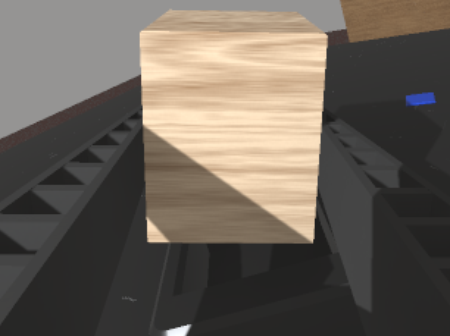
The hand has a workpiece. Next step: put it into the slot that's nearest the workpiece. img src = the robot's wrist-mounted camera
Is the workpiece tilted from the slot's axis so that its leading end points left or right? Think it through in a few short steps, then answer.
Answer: Leading end at (230, 197)
50 mm back along its center line: (232, 65)
If it were straight, that would be at (191, 69)
The difference has a component of 40.8 px right
At about 2.93 px/mm, that's 40.8 / 2.93 = 13.9 mm
Its top leans asin(13.9 / 50) = 16° that way, so its leading end points left
Answer: Left
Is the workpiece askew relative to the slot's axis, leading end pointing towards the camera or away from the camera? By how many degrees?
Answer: 5° away
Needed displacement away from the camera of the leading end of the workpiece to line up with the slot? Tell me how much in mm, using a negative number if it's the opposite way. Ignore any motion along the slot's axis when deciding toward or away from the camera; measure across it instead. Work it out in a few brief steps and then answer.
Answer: Leading end at (230, 197), slot at (253, 221)
Gap along the axis ≈ 12.5 mm
Pushed straight in, it lands at (240, 227)
Its miss has a component of 1.0 px towards the camera
Scale that way ≈ 1.52 px/mm
Offset = 1.0 / 1.52 = 0.7 mm
Answer: 0.7
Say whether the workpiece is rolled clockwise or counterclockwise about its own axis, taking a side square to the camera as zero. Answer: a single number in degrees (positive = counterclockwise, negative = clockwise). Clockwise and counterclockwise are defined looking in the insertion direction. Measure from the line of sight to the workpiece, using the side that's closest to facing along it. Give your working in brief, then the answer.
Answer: Across its leading end, its midline runs from (163, 197) to (298, 198)
Square to the camera, that would run from (163, 196) to (298, 198)
So it's rolled about 0°
Answer: 0
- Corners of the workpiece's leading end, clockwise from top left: (172, 164), (289, 165), (311, 243), (149, 242)
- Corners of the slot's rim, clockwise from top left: (192, 203), (306, 172), (338, 247), (179, 290)
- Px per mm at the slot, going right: 2.7
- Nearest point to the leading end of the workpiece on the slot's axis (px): (244, 192)
